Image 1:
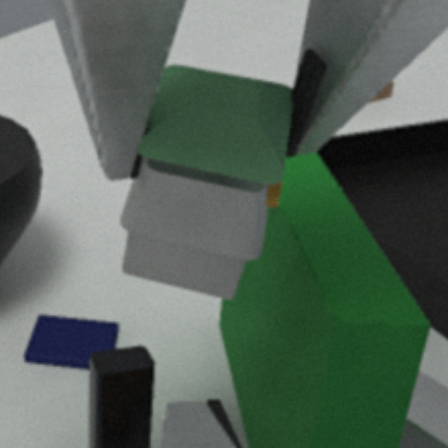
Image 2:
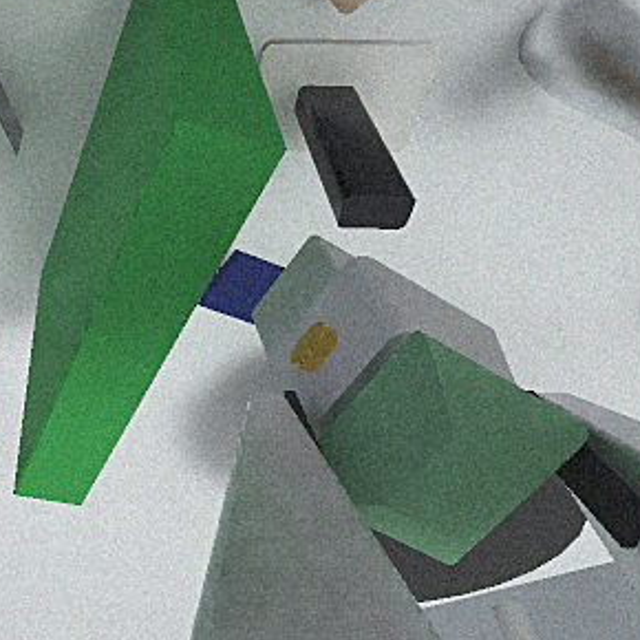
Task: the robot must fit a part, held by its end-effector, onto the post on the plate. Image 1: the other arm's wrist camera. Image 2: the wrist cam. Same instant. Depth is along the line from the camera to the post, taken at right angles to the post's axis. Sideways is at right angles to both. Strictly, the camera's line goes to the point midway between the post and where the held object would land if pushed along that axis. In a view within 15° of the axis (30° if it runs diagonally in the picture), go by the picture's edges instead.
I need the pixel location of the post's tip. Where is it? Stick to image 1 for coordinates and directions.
[122, 359]
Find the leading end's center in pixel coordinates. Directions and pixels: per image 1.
[183, 257]
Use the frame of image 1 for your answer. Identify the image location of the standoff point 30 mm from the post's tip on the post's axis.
[125, 247]
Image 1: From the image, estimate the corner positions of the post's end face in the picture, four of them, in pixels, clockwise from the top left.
[87, 353], [144, 344], [157, 366], [97, 375]
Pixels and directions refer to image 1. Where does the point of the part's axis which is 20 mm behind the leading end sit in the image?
[200, 191]
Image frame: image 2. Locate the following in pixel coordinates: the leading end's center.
[335, 306]
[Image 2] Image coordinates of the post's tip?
[376, 212]
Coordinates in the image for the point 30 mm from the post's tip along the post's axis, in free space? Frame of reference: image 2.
[428, 324]
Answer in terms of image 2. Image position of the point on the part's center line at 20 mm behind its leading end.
[378, 371]
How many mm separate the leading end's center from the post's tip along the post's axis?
24.7 mm
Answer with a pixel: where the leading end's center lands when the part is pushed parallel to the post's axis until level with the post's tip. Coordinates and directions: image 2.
[305, 217]
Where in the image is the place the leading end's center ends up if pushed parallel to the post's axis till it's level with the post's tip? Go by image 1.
[176, 347]
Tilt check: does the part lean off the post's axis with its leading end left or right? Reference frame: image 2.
Left
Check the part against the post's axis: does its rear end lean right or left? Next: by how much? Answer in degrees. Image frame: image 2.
9 degrees right
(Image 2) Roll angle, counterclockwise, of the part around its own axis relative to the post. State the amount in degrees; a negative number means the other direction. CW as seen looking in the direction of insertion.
-30
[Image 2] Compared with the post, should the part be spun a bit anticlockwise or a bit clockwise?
anticlockwise
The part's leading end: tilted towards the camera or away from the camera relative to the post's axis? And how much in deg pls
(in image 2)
16 degrees away
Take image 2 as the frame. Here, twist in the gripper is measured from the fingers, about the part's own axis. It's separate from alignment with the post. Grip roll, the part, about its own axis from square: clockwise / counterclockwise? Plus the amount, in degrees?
30 degrees clockwise
